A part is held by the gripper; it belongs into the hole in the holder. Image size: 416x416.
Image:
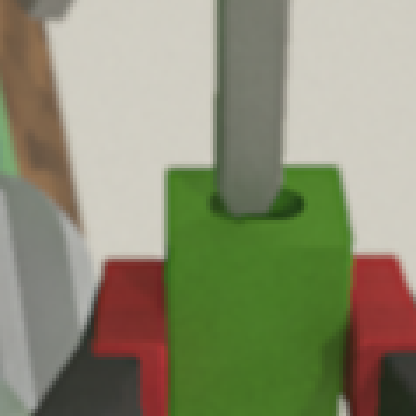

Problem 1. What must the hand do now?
Roll the part 3° clockwise, as seen from its tail end. Move the part 1.3 mm further from the camera. Then guide it straight in.
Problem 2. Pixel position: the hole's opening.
(256, 203)
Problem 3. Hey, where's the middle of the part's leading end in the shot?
(247, 208)
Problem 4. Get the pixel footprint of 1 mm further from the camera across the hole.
4.7
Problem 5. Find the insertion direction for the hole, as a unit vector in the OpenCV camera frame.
[0.01, 0.82, 0.58]
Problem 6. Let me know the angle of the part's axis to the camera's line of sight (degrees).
54
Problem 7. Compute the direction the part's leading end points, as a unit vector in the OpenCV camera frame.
[0.01, 0.81, 0.59]
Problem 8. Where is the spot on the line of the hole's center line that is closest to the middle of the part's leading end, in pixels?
(256, 202)
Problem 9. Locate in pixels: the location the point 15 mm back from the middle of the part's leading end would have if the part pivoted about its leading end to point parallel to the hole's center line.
(249, 101)
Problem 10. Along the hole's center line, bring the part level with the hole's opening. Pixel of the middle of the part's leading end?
(247, 209)
